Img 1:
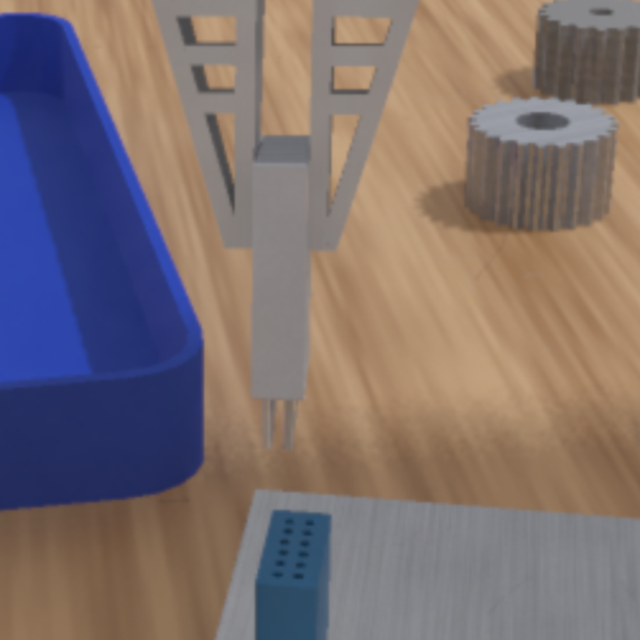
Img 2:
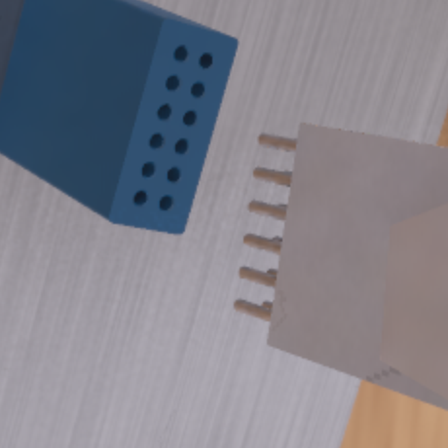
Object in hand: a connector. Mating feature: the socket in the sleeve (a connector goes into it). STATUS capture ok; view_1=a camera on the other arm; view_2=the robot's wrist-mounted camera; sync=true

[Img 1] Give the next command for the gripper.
Swing the connector's back end 9 degrees nearer to the camera, pivoting on its tip. Roll it 4 degrees clockwise, as seen from its back end. Move the connector 1.9 mm to the right and 2.9 mm further from the camera. Then guide it straight in.
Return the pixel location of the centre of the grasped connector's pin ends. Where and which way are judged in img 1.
[280, 429]
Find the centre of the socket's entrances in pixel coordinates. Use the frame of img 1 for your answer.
[294, 547]
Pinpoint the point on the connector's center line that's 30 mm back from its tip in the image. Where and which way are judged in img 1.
[283, 185]
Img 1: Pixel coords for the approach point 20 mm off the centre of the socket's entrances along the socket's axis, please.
[296, 406]
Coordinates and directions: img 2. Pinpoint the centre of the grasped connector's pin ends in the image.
[264, 224]
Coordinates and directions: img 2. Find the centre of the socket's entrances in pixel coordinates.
[174, 130]
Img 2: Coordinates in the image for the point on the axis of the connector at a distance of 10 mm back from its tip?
[342, 245]
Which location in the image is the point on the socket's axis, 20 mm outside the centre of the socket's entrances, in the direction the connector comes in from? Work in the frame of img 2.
[304, 195]
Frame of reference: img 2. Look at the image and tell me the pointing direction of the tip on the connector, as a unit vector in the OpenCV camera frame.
[-0.65, -0.22, 0.73]
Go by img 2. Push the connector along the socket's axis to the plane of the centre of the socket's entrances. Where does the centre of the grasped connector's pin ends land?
[148, 161]
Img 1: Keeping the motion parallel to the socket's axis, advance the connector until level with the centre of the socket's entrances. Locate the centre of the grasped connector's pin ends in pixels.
[278, 559]
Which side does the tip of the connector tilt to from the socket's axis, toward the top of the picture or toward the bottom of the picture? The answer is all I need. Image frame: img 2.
down
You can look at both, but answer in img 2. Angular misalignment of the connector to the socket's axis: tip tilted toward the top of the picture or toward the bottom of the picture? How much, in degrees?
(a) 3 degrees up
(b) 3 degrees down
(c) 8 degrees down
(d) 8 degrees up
c
